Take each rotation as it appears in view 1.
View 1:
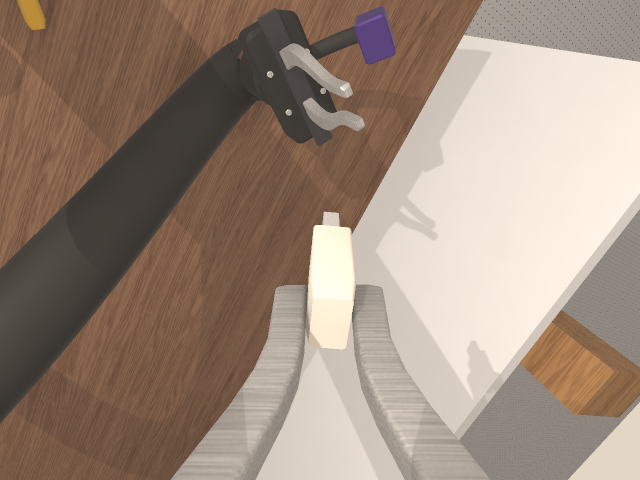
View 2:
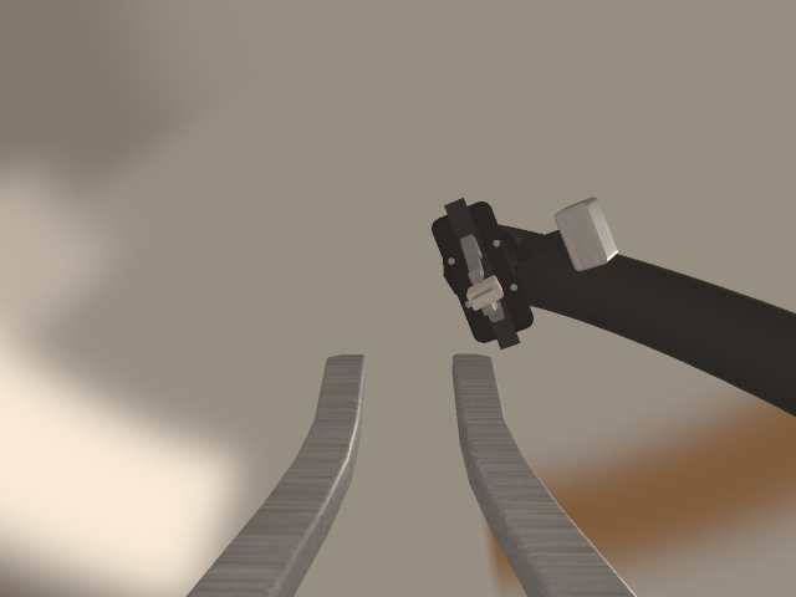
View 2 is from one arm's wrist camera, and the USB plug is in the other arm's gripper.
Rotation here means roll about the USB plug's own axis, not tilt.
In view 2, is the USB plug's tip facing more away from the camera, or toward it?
Toward
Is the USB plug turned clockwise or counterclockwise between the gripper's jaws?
Clockwise
